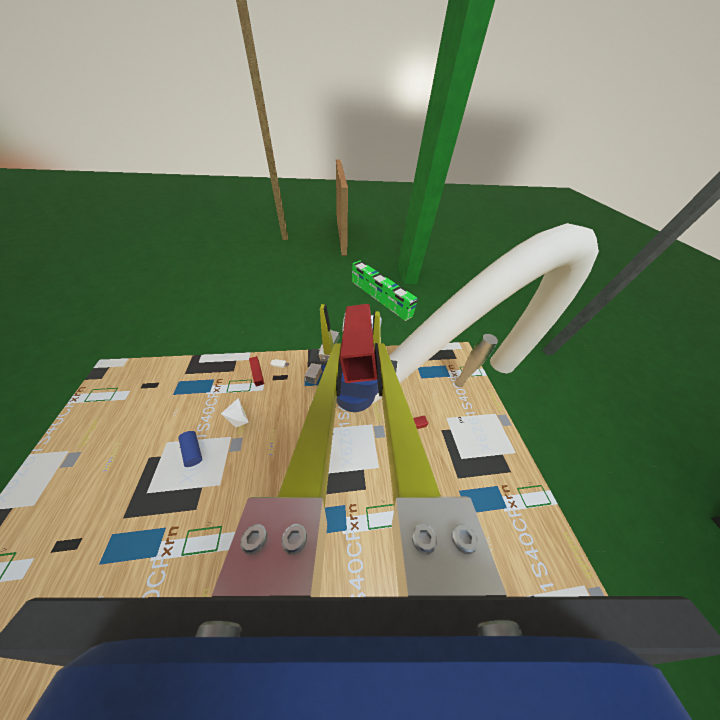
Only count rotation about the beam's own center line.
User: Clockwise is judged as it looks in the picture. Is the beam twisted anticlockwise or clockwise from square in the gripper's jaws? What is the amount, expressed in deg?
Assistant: 8° anticlockwise
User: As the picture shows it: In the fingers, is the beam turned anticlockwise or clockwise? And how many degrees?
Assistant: 8° anticlockwise
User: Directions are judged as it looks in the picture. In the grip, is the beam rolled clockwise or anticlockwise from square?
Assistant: Anticlockwise
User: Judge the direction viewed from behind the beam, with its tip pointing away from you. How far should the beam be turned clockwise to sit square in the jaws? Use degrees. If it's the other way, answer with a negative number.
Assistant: +8
